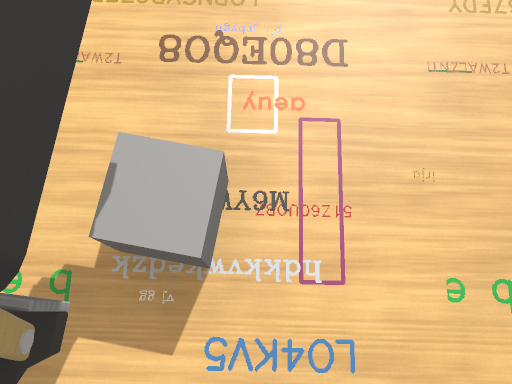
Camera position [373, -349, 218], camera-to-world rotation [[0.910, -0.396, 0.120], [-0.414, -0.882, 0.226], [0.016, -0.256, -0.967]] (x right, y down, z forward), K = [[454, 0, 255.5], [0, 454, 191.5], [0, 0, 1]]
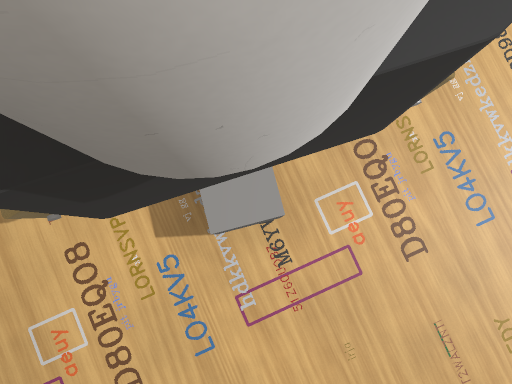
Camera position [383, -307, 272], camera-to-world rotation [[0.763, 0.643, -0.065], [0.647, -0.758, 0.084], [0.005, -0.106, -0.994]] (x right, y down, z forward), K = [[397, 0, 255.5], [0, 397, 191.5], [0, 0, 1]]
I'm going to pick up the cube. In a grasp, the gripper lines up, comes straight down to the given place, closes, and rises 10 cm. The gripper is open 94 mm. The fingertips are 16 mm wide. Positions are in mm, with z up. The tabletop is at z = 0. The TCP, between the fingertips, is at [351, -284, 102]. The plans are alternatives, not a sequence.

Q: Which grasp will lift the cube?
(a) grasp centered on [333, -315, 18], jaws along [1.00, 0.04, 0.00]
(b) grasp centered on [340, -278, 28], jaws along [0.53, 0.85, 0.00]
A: (b)
